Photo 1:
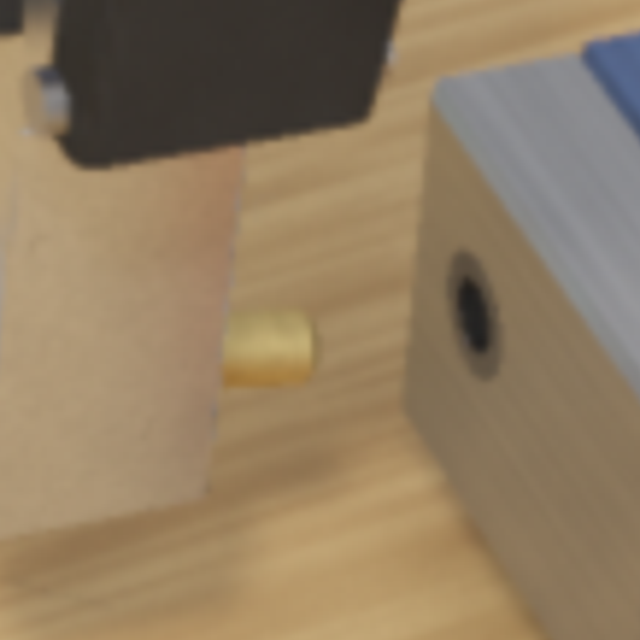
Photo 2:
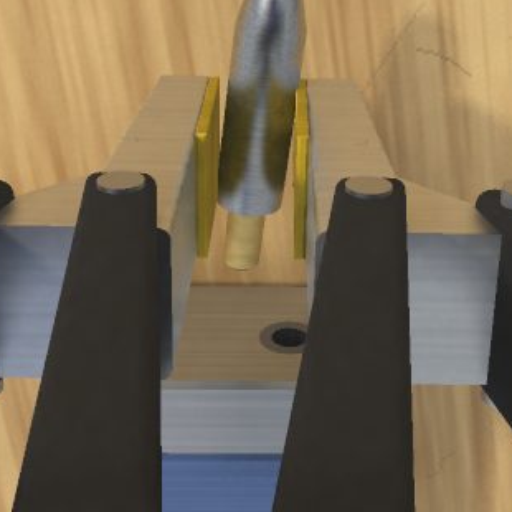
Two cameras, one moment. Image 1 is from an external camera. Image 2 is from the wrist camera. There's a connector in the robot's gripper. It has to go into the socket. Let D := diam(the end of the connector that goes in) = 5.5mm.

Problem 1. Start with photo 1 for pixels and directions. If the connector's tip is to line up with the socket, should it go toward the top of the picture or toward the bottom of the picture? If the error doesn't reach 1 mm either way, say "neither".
neither
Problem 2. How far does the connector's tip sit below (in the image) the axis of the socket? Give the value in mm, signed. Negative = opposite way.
-0.3
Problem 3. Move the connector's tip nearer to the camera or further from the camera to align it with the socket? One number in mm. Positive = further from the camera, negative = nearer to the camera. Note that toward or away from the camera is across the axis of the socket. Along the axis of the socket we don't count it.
10.3
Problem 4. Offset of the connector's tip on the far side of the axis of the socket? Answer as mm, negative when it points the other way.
-10.3
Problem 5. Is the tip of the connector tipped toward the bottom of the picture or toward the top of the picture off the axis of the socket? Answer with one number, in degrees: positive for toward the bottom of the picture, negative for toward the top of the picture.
8
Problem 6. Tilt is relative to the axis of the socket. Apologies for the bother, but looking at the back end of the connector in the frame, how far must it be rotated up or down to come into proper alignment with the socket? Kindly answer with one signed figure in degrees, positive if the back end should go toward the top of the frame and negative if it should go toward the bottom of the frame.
-8°
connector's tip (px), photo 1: (311, 345)
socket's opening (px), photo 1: (474, 315)
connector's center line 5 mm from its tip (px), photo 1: (243, 349)
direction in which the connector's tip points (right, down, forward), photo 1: [0.91, -0.04, 0.41]
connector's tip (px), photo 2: (240, 264)
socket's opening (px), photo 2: (289, 337)
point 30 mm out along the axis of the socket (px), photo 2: (292, 163)
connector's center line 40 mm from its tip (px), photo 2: (273, 8)
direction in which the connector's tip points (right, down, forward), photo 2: [-0.13, 0.91, 0.39]
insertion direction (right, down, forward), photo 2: [-0.02, 0.95, 0.31]
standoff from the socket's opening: 16.5 mm
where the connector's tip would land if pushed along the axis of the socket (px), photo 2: (240, 360)
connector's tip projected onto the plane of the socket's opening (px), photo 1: (524, 302)
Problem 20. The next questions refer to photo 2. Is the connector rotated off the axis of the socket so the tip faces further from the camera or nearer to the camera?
further
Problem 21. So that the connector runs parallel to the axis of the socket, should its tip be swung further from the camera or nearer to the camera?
nearer
